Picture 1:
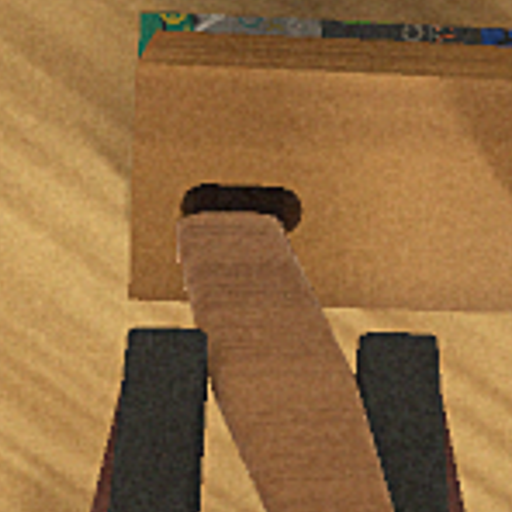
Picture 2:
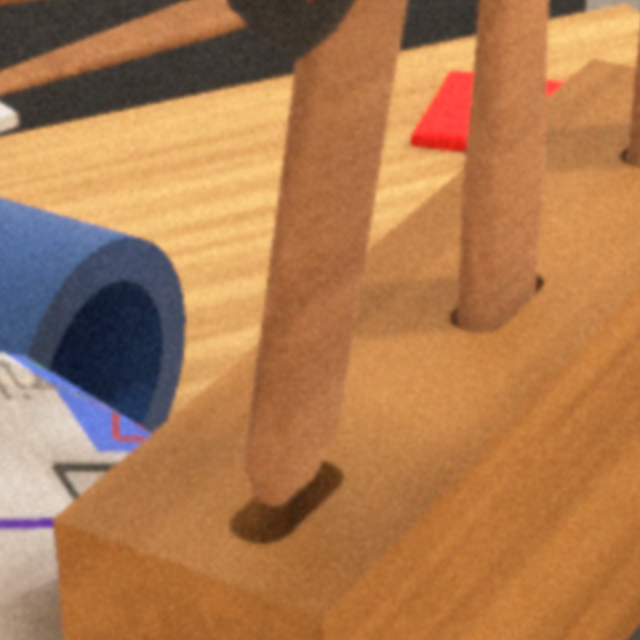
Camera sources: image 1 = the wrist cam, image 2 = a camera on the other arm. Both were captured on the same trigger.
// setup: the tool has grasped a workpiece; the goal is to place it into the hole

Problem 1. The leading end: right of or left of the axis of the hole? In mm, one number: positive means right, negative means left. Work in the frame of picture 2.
0
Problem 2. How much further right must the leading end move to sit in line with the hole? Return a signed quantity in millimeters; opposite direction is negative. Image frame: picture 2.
0
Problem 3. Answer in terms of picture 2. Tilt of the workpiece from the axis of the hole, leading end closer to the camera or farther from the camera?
Closer
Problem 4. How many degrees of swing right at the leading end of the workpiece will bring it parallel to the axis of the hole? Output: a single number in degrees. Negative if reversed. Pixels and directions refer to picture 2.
8
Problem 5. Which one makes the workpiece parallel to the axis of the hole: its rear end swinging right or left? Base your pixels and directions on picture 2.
Left
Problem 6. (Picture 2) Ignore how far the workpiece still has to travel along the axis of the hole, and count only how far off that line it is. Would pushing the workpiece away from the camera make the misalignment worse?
No
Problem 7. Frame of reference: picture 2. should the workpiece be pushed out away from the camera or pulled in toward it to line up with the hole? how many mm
pushed out away from the camera, 2 mm
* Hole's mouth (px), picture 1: (241, 209)
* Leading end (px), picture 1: (224, 222)
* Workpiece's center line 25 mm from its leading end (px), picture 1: (250, 292)
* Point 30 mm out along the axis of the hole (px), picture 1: (243, 265)
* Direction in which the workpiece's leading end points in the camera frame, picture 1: [-0.15, -0.26, 0.95]
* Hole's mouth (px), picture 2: (287, 500)
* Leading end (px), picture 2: (285, 485)
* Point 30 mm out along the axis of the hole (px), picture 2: (283, 196)
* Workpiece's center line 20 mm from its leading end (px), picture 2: (315, 280)
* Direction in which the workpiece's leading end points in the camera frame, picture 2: [-0.09, 0.81, 0.58]
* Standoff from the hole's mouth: 3 mm
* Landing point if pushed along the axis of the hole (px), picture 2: (286, 514)
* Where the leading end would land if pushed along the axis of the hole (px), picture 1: (224, 217)
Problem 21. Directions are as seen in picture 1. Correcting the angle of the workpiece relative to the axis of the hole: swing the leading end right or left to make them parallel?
Right
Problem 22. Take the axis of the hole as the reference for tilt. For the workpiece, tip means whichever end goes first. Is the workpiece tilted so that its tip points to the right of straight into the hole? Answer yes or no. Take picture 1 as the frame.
no
